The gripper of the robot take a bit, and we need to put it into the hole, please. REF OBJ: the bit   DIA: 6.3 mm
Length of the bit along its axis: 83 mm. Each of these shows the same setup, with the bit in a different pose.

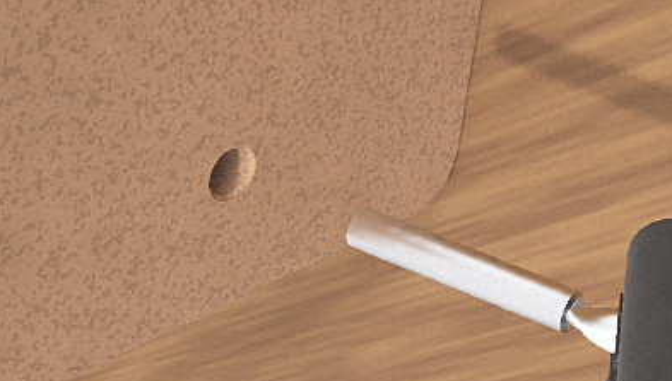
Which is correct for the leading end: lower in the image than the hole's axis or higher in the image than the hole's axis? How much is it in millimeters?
higher, 1.8 mm
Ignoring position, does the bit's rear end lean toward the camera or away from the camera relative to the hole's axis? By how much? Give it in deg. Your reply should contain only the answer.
away, 1°
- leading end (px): (356, 225)
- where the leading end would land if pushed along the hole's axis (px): (251, 170)

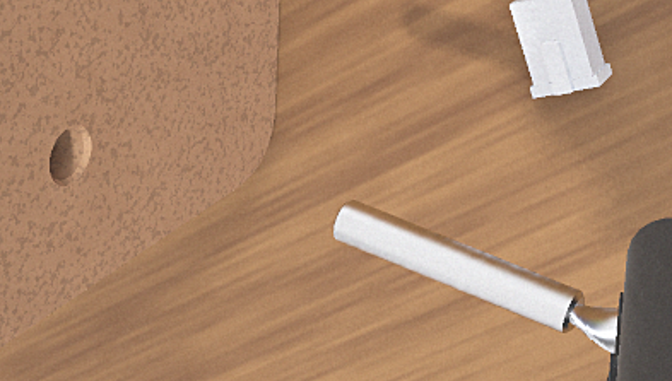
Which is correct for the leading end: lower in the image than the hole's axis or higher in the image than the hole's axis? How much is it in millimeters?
higher, 1.9 mm
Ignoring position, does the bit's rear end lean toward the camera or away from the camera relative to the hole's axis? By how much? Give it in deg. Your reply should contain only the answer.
toward, 2°
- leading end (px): (342, 218)
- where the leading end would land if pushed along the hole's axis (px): (88, 147)

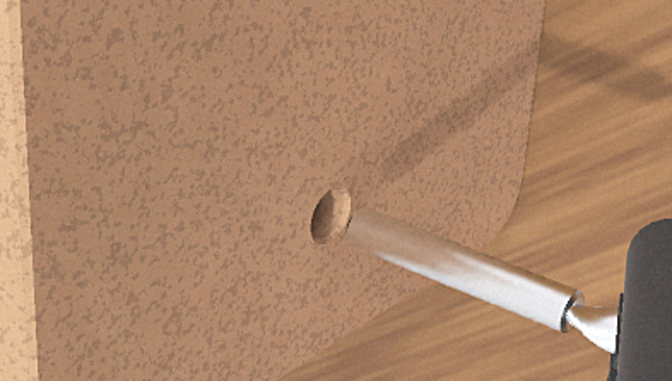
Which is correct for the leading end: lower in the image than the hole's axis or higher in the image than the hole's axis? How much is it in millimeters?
0.0 mm
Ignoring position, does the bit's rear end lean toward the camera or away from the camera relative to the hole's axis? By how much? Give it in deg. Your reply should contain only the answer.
0°
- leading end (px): (356, 225)
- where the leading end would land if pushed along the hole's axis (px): (330, 215)

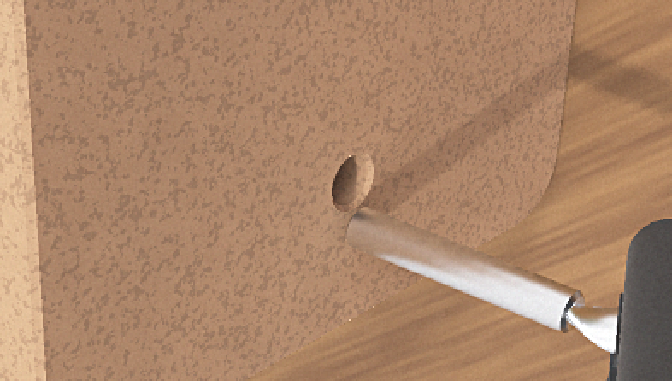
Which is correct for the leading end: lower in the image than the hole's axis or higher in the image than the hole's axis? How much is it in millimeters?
lower, 5.7 mm
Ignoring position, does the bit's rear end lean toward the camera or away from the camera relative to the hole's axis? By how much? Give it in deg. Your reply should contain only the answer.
away, 3°
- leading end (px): (356, 225)
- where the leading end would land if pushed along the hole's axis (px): (350, 223)

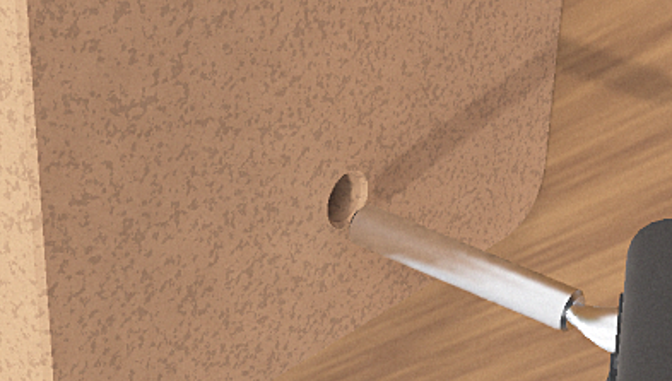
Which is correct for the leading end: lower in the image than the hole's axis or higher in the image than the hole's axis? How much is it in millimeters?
lower, 2.6 mm
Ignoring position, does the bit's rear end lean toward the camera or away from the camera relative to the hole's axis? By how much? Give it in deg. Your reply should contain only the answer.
away, 2°
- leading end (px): (359, 223)
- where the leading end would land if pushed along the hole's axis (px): (343, 216)

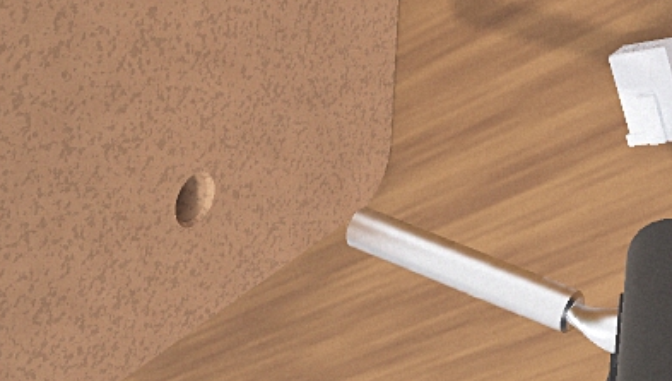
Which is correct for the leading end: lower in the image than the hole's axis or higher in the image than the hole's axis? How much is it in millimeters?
higher, 4.3 mm
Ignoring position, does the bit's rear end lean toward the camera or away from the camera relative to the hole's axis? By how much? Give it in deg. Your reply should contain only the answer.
toward, 4°
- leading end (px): (356, 225)
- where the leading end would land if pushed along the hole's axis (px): (186, 167)

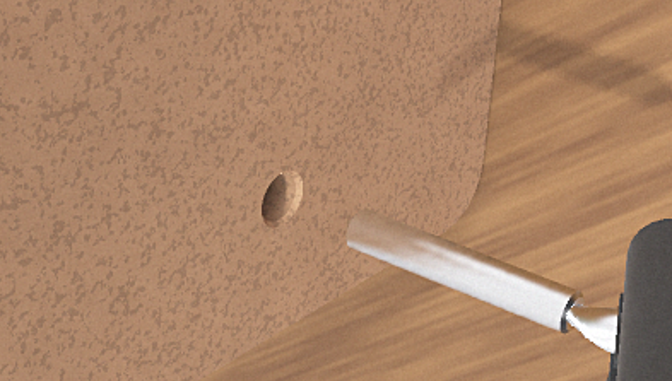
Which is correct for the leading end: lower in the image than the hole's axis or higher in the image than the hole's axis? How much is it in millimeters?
higher, 0.2 mm
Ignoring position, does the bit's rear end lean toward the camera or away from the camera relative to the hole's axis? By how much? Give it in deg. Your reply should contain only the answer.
0°
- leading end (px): (356, 227)
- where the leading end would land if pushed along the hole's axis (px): (284, 198)

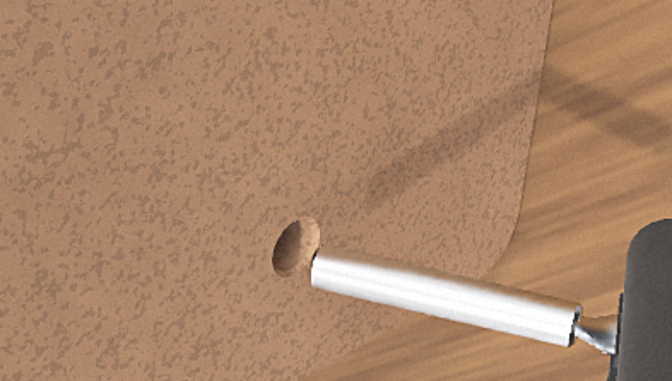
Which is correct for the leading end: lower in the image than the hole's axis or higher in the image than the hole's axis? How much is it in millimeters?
lower, 0.9 mm
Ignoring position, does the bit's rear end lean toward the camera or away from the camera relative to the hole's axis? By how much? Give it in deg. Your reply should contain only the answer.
away, 16°
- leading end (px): (315, 264)
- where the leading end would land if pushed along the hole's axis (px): (287, 250)
